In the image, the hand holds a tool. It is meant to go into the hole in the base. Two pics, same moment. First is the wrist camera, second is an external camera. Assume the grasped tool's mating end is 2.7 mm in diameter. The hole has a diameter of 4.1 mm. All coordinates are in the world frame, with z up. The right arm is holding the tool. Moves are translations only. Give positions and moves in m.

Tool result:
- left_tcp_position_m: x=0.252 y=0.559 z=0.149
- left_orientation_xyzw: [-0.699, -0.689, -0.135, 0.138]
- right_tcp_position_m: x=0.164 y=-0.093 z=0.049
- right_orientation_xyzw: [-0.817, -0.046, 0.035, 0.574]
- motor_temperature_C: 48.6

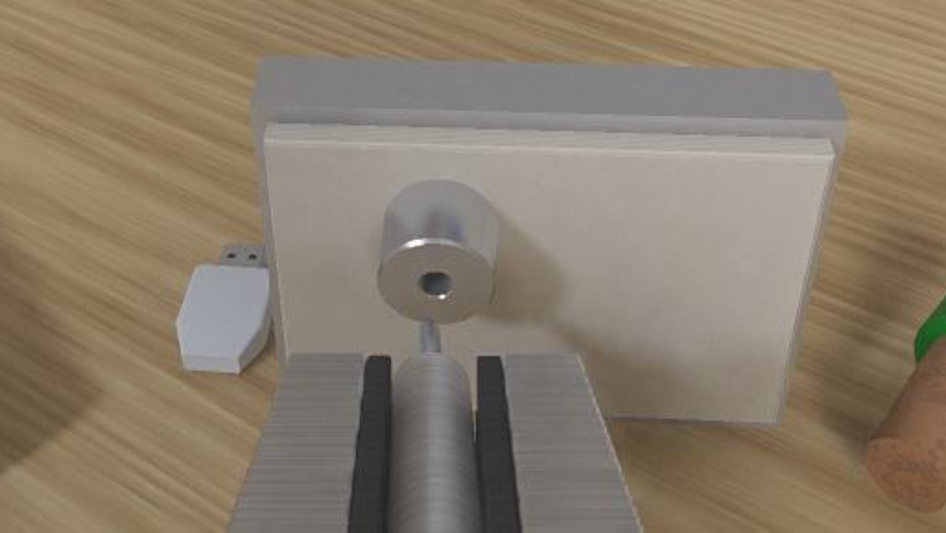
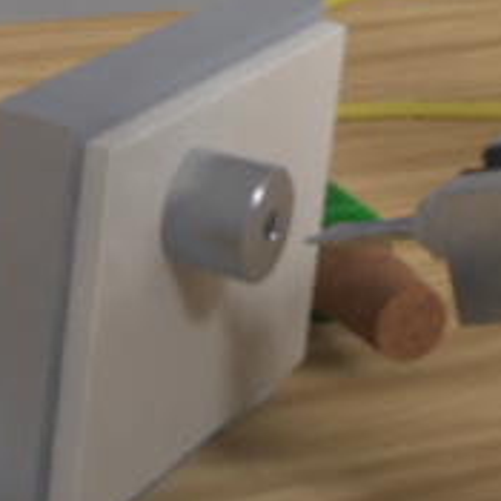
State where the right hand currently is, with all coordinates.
x=0.164 y=-0.093 z=0.049
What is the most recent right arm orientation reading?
[-0.817, -0.046, 0.035, 0.574]
